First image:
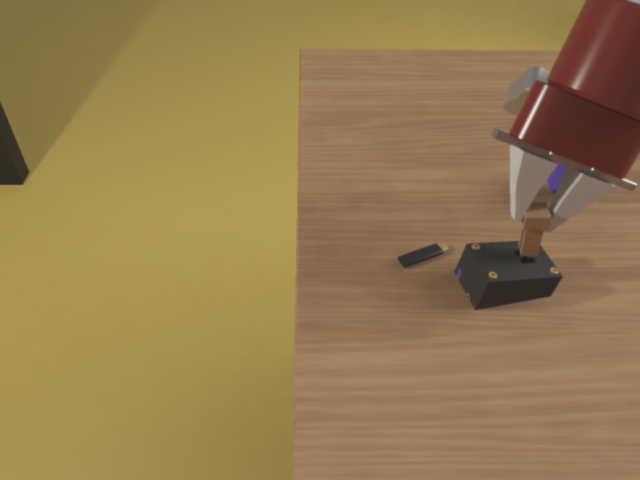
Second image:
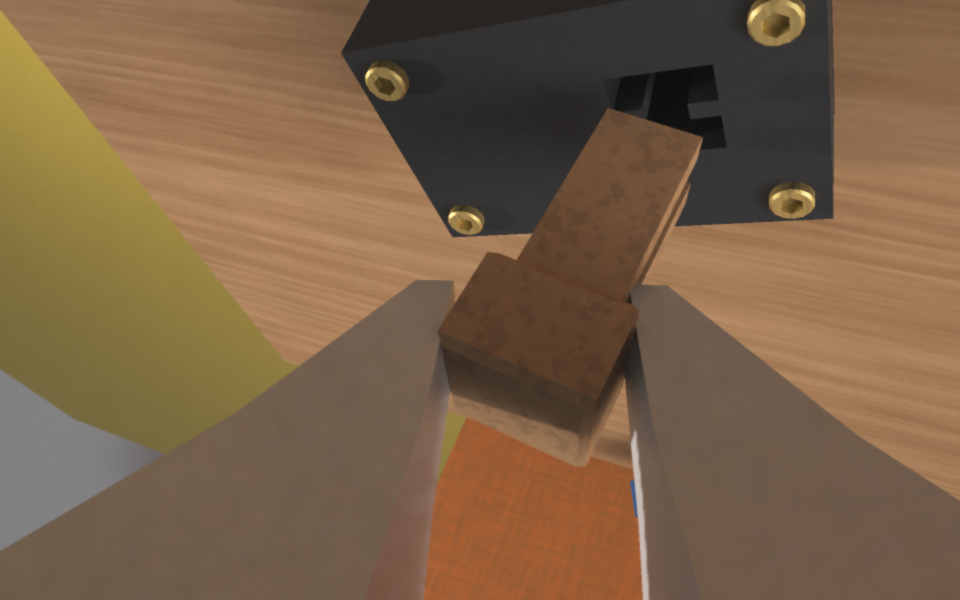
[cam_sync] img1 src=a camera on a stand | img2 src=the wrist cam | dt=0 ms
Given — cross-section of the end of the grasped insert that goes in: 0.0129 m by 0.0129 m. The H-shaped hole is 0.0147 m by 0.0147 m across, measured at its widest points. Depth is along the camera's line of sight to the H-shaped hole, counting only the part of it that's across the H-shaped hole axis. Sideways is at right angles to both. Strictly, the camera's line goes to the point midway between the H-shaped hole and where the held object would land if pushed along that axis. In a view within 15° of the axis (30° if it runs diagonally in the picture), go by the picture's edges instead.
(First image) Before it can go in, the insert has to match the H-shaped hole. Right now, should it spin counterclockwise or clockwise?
counterclockwise
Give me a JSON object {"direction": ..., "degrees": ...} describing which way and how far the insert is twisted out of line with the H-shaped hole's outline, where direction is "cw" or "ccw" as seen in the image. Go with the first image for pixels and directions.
{"direction": "cw", "degrees": 19}
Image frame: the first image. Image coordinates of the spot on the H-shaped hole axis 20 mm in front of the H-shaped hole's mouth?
[535, 238]
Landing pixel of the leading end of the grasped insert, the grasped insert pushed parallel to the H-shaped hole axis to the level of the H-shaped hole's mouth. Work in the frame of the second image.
[656, 119]
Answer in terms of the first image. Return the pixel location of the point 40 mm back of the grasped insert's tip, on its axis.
[536, 211]
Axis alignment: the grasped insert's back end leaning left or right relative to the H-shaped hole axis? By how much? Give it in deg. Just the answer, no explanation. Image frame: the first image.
Left, 11 degrees
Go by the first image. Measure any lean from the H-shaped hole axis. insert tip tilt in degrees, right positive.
11
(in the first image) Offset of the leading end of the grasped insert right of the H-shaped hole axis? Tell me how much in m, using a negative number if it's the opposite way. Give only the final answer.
-0.0005
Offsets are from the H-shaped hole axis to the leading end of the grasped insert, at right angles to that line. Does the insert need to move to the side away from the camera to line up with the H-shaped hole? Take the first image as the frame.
Yes
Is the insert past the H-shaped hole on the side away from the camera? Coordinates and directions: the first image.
No
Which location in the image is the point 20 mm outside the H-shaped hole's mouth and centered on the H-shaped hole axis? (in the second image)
[646, 222]
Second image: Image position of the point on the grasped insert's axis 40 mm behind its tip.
[521, 391]
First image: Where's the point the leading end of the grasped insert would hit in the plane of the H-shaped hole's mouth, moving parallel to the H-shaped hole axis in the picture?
[524, 257]
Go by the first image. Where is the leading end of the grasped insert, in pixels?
[527, 251]
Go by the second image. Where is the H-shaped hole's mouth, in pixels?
[666, 114]
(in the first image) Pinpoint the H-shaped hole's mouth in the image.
[525, 256]
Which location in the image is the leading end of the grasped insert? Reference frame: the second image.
[649, 154]
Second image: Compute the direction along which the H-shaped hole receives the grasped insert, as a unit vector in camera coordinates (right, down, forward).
[0.25, -0.81, 0.53]
